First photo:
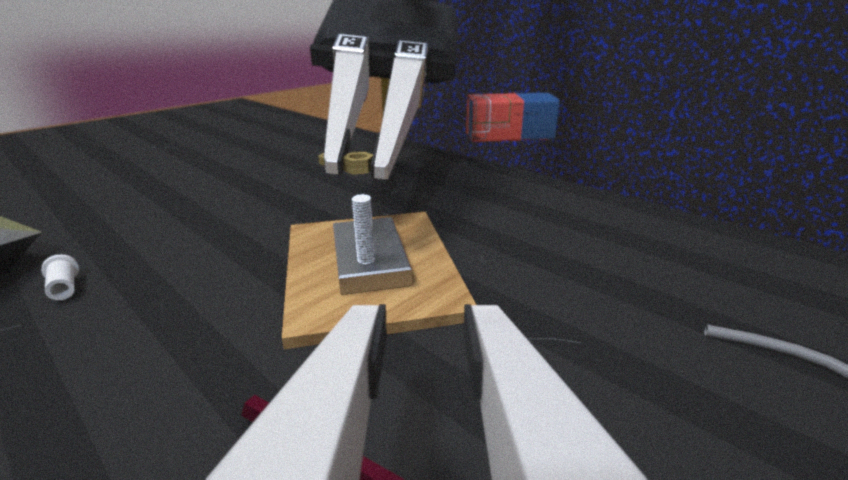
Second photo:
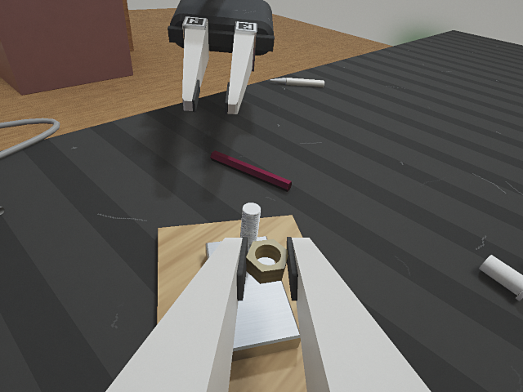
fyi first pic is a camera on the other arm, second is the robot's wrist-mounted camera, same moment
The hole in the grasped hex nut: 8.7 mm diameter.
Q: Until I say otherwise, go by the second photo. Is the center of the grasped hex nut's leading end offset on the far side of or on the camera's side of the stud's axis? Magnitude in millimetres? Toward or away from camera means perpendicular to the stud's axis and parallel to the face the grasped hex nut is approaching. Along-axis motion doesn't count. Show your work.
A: The second photo: bottom at [265, 267], stud at [251, 208]
The first photo: bottom at [359, 169], stud at [361, 197]
Let g be the gap along the axis, d the offset away from the second photo's camera, and s the offset to the right in the second photo
s ≈ 8.2 mm
In the second photo it looks -19.7 mm out along the axis: 0.76 g + 0.65 d - 0.03 s = -19.7
In the first photo it looks 13.3 mm out along the axis: 0.93 g - 0.36 d + 0.09 s = 13.3
Solving: g = 1.3 mm, d = -31.5 mm
=> camera's side, 31.5 mm
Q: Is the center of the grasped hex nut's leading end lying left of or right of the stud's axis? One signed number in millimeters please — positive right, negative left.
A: +8.2
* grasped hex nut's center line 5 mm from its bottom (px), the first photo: [358, 159]
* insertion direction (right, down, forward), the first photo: [0.01, 0.89, 0.46]
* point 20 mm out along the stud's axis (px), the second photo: [255, 169]
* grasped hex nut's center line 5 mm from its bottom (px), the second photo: [267, 257]
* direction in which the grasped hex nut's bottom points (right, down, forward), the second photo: [-0.10, 0.78, 0.62]
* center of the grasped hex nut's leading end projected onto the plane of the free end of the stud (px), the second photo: [265, 269]
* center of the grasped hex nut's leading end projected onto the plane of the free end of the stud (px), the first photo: [359, 172]
